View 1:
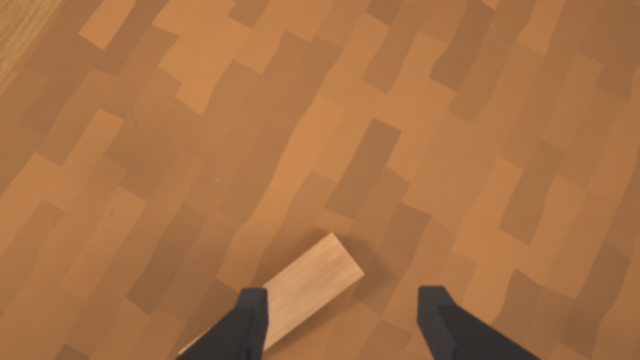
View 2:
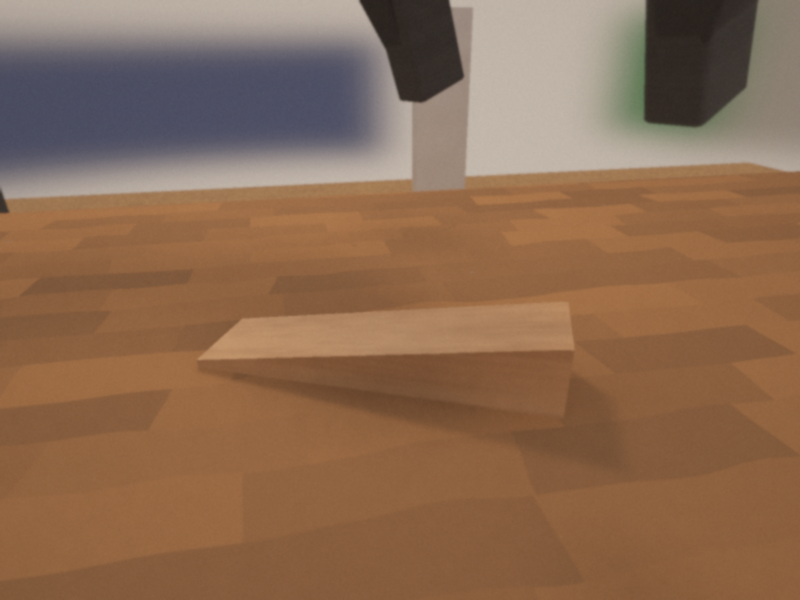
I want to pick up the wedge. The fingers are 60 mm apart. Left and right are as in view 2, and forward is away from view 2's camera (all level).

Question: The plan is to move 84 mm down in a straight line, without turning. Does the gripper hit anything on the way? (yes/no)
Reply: yes
